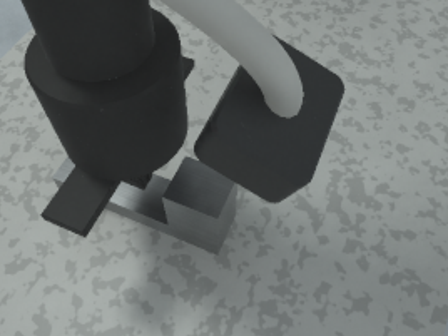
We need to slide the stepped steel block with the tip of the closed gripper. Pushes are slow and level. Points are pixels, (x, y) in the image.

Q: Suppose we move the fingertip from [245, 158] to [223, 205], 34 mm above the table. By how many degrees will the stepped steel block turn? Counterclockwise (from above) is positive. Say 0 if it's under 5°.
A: -21
